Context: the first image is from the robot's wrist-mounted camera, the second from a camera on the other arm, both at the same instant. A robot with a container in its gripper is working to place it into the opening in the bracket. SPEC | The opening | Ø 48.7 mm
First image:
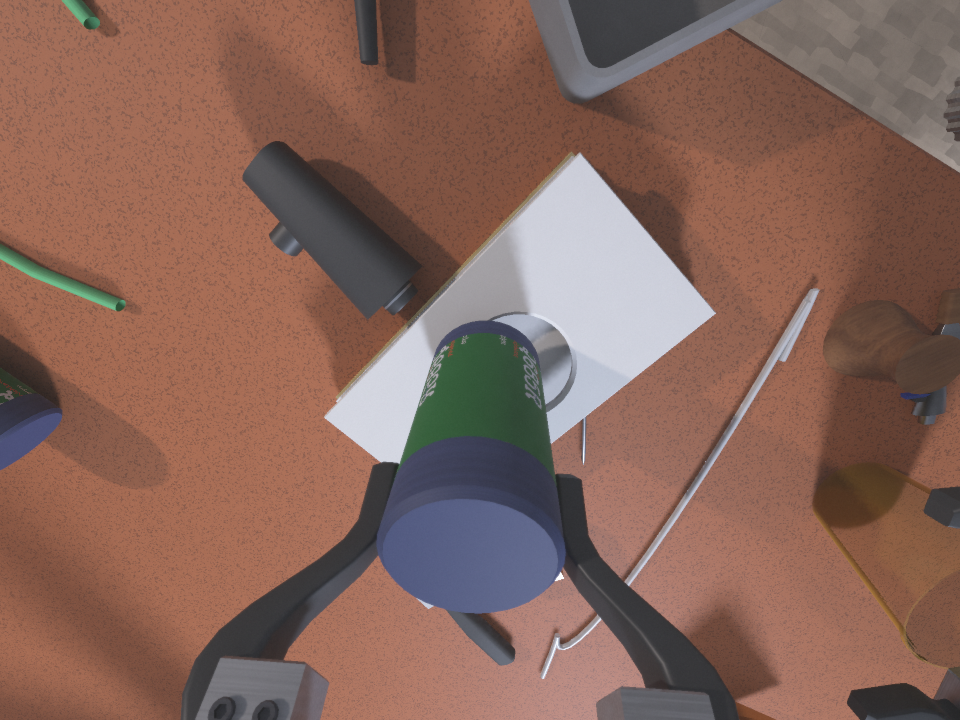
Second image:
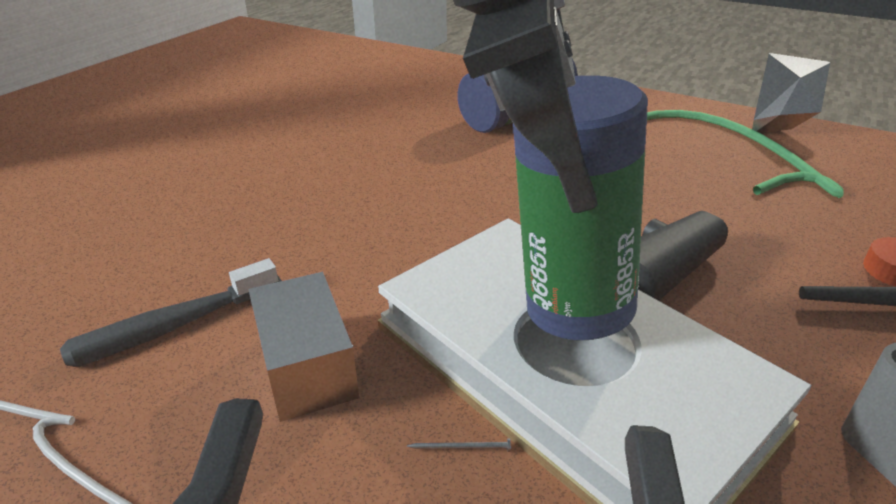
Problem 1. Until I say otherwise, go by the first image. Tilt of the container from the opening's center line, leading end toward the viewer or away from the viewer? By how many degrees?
toward, 7°
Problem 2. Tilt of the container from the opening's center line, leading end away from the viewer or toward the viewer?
toward
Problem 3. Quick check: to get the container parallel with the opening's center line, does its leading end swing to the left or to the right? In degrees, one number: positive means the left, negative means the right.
1
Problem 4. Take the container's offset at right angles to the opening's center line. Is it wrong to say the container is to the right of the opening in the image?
Yes
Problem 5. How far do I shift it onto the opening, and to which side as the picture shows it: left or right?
14 mm to the right
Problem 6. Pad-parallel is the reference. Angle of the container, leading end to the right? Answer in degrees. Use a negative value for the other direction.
0
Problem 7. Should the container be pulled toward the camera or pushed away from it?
pushed
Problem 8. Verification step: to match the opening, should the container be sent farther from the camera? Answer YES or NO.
YES
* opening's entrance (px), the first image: [517, 368]
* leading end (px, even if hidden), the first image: [486, 367]
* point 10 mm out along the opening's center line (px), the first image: [518, 377]
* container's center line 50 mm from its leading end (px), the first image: [479, 443]
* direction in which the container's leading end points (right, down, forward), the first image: [0.06, -0.48, 0.87]
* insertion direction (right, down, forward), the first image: [0.04, -0.37, 0.93]
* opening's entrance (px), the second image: [576, 338]
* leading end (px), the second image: [580, 306]
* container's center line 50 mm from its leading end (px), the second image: [579, 205]
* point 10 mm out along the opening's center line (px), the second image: [579, 320]
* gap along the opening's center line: 5 mm
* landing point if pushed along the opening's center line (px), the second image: [579, 316]
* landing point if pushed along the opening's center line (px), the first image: [486, 362]
